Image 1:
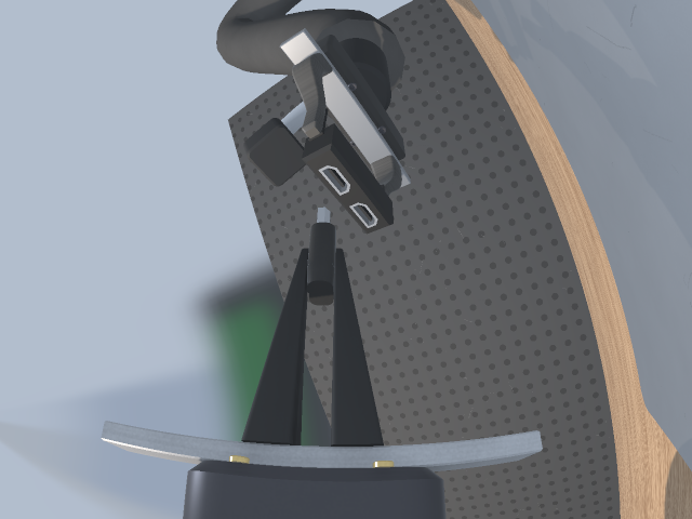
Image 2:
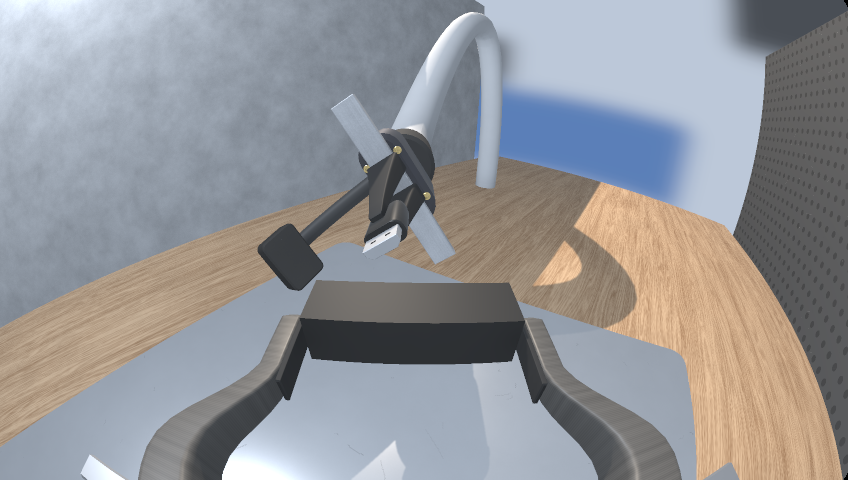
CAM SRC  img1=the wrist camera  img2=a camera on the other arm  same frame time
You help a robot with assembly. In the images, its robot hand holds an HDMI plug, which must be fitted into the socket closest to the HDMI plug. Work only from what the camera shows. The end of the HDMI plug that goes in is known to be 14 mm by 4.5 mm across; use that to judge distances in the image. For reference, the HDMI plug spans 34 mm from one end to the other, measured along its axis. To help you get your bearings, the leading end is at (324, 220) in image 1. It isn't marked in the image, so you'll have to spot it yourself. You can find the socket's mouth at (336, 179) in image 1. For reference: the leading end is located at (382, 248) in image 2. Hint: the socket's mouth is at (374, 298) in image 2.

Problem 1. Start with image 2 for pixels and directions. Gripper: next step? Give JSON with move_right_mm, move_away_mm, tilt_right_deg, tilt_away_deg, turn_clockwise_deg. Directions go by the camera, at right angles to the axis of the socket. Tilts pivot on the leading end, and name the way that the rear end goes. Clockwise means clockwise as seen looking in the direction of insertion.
{"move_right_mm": 0.4, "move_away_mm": 4.3, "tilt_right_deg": -1, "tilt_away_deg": -2, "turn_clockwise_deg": -32}
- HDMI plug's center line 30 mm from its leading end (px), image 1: (321, 282)
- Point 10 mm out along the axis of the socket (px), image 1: (335, 195)
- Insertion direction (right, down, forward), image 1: [0.04, -0.78, 0.62]
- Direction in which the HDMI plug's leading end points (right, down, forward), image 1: [0.00, -0.77, 0.63]
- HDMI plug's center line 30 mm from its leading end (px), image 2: (390, 216)
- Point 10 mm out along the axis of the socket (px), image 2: (378, 278)
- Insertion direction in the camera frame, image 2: [0.00, 0.47, -0.88]
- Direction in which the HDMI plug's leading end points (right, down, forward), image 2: [-0.01, 0.43, -0.90]
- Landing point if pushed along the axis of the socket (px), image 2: (375, 286)
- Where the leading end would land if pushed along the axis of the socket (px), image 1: (328, 184)
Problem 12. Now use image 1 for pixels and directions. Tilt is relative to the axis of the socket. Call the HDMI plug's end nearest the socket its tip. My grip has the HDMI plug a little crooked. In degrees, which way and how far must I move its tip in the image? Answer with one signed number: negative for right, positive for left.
-2°
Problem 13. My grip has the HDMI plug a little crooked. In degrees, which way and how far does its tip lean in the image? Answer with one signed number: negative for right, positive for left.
2°
